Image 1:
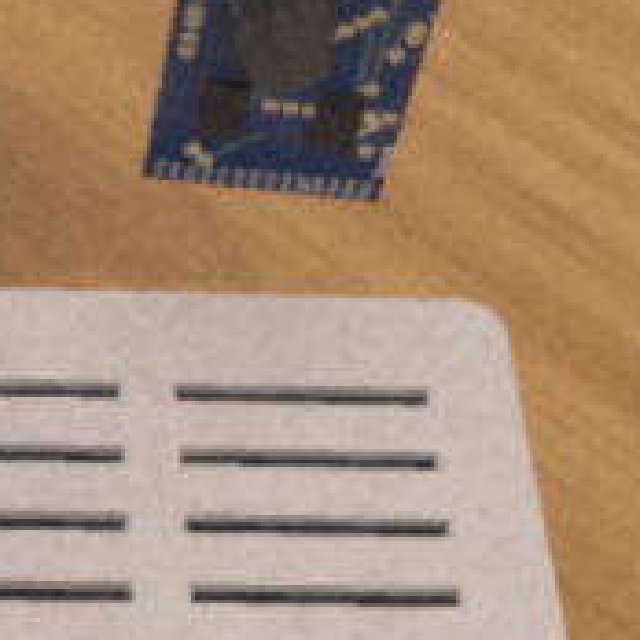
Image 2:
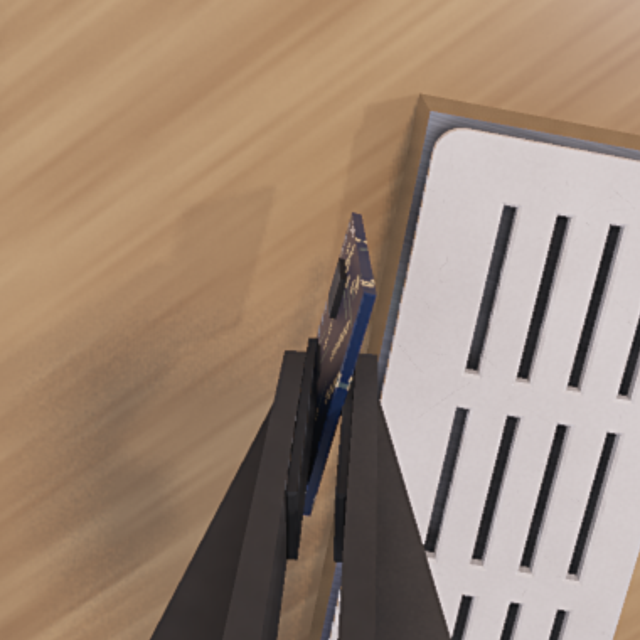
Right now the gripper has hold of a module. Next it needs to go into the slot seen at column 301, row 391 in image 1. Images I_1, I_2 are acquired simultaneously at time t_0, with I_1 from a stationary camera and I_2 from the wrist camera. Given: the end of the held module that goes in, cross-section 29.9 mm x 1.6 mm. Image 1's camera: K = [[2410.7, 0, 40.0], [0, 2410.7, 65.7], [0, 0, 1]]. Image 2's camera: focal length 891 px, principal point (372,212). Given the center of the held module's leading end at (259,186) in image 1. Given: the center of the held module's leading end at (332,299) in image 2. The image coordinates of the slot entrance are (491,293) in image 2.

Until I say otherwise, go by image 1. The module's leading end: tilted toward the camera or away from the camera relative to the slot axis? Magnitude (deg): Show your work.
If it were straight, the module would be seen about 42° from end-on
It's seen about 40° from end-on
Its rear end leans 42 - 40 = 2° toward the camera, so its leading end points away from the camera
Answer: away, 2°
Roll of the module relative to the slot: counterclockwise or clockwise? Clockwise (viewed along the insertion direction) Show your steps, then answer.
Across its leading end, its midline runs from (142,173) to (377,198)
Matched to the slot, that would run from (142,181) to (376,190)
So it's rolled about 5° clockwise
Answer: clockwise
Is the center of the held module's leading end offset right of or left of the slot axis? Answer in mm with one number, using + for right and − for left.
-10.9
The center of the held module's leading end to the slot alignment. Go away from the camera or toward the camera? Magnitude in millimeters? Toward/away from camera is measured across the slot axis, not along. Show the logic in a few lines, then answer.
Image 1: leading end at (259,186), slot at (301,391)
Image 2: leading end at (332,299), slot at (491,293)
Let g be the gap along the axis, d the offset away from image 1's camera, and s the offset to the right in image 1
s ≈ -10.9 mm
In image 1 it looks 23.4 mm out along the axis: 0.61 g + 0.8 d + 0.02 s = 23.4
In image 2 it looks -9.3 mm out along the axis: 0.36 g - 0.73 d - 0.58 s = -9.3
Solving: g = 6.5 mm, d = 24.6 mm
Answer: toward, 24.6 mm
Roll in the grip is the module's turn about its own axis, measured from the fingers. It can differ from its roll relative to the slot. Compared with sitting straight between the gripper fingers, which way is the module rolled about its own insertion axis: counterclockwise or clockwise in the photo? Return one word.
clockwise
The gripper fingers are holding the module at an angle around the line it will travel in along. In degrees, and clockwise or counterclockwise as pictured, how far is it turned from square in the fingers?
13 degrees, clockwise
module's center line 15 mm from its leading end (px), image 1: (279,109)
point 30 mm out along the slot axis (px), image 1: (343,233)
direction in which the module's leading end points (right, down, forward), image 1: [-0.09, 0.66, 0.75]
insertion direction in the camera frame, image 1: [-0.08, 0.69, 0.72]
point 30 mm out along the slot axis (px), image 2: (523,365)
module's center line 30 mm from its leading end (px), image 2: (334,376)
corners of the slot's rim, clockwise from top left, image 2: (504,205), (519,208), (479,376), (464,374)
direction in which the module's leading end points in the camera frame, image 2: [-0.06, -0.24, 0.97]
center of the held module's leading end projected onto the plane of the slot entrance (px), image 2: (332,285)
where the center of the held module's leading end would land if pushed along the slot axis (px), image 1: (252,219)
